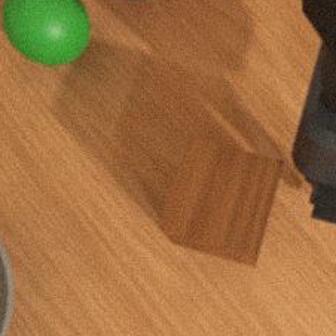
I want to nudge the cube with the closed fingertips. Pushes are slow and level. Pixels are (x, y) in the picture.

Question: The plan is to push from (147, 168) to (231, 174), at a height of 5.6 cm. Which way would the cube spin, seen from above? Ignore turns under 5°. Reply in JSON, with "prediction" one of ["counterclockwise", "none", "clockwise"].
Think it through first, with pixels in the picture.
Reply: In the picture, it goes mostly right.
The center of mass is at (224, 206). Projected to the push's height, it's at (222, 197).
The push's line passes above the center of mass.
Pushing right, above the center of mass, turns it clockwise.
Answer: {"prediction": "clockwise"}
